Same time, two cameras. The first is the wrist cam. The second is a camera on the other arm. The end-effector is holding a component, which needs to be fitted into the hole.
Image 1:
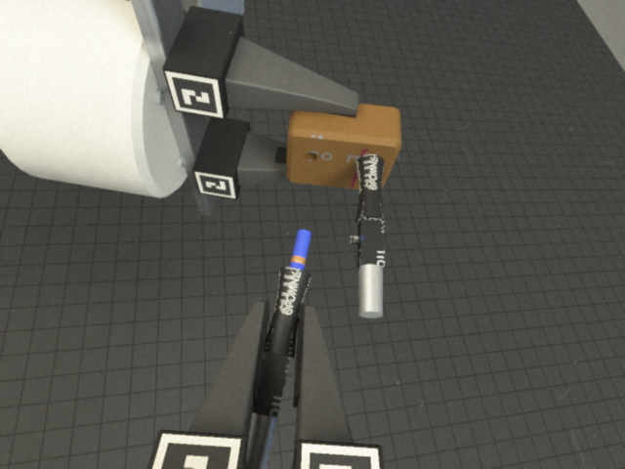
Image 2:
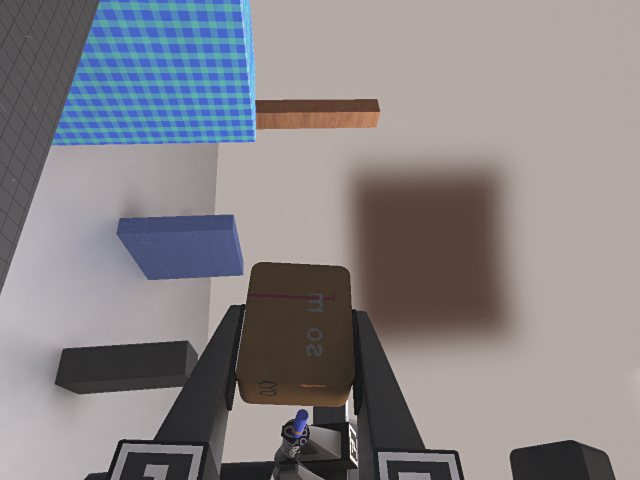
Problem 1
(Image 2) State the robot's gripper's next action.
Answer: Swing the component's rear end 7 degrees right and 8 degrees to the far side, pivoting on its tip. Then slide it straight in.
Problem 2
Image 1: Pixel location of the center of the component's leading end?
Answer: [304, 232]
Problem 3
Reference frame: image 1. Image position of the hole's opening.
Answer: [310, 156]
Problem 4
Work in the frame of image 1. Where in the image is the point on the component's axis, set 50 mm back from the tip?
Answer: [267, 398]
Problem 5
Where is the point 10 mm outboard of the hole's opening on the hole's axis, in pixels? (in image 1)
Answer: [308, 180]
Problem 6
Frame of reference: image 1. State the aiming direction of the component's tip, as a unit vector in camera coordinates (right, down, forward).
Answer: [0.20, -0.92, 0.34]
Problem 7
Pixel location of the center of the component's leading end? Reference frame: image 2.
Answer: [302, 414]
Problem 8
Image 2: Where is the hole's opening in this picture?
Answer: [307, 378]
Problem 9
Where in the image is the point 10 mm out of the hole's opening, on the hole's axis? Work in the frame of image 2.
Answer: [305, 392]
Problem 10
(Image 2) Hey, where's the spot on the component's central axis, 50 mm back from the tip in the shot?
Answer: [282, 470]
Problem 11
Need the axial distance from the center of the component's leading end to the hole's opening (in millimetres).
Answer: 29.8 mm
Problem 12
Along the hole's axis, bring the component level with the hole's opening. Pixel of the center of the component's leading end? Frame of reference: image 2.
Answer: [306, 378]
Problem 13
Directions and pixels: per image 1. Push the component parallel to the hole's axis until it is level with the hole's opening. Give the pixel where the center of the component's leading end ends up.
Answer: [310, 157]
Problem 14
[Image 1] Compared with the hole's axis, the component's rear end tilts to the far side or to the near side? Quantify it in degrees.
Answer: Far side, 7 degrees
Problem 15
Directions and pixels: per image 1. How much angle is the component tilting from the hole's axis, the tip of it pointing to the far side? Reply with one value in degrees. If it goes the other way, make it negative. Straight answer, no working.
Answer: -7
